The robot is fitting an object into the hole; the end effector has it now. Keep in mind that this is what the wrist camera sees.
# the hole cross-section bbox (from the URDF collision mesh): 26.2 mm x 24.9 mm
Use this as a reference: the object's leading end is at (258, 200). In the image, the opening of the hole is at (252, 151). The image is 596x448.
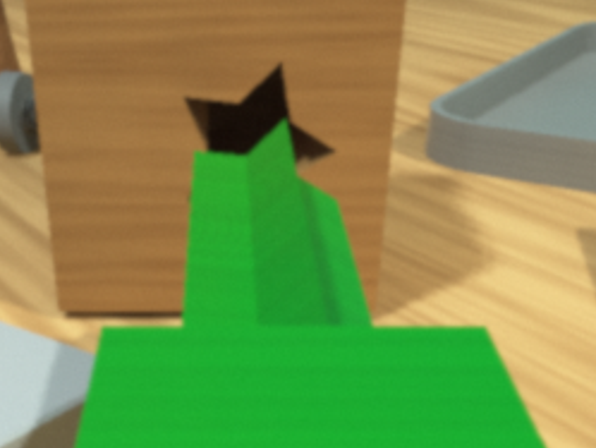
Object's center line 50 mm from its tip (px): (273, 355)
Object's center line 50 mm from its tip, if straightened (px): (272, 355)
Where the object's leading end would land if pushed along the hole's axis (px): (253, 143)
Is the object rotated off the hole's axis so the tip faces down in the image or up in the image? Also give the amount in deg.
0°
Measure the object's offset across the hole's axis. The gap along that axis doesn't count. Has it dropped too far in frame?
No
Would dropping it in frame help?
Yes
